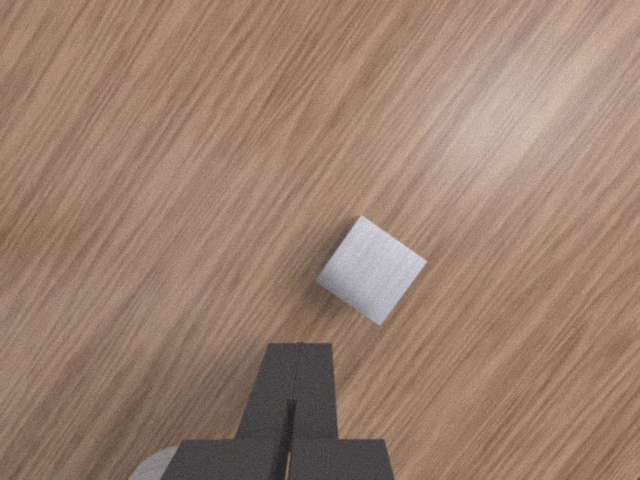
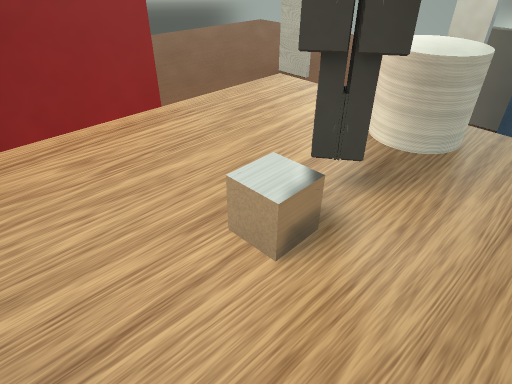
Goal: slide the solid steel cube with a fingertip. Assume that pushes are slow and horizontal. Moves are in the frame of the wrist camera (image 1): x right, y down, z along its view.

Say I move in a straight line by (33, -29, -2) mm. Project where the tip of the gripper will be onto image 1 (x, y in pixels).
(376, 299)

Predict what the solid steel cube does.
It slides, and turns counterclockwise by about 35° (seen from above).

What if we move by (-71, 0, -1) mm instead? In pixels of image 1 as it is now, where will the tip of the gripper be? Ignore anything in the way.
(142, 363)
